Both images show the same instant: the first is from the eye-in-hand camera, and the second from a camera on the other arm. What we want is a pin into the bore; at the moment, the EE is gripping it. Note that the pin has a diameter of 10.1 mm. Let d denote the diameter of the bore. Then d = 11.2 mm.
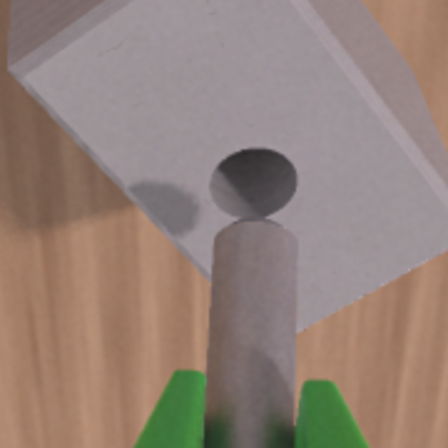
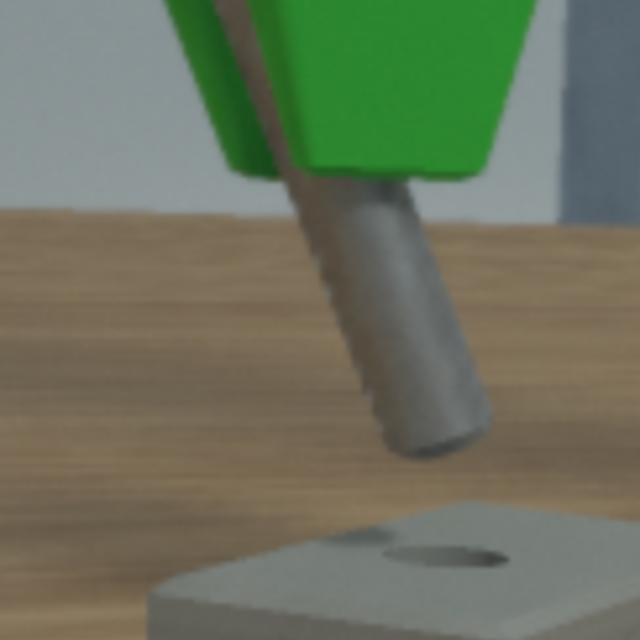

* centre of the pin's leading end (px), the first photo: [256, 232]
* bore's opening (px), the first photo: [253, 184]
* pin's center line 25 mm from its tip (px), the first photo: [248, 424]
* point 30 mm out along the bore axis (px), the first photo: [286, 345]
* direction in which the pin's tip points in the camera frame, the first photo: [0.10, -0.85, 0.52]
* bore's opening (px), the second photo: [446, 556]
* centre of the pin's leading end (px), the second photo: [446, 448]
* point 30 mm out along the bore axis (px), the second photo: [457, 235]
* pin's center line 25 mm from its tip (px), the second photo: [348, 190]
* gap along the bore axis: 10 mm
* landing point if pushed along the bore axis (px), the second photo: [443, 554]
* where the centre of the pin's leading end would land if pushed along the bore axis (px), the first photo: [246, 183]
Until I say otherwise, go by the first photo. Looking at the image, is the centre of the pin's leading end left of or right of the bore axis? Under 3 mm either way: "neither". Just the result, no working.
neither
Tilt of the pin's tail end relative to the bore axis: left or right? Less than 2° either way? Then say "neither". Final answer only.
left
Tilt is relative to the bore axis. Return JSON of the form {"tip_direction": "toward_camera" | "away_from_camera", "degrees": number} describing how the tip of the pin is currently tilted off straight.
{"tip_direction": "toward_camera", "degrees": 18}
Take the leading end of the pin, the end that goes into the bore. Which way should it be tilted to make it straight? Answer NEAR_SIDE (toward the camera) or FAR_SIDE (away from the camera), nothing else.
FAR_SIDE
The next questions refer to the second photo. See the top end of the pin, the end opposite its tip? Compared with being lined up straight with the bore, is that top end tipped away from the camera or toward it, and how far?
Toward the camera, 3 degrees.
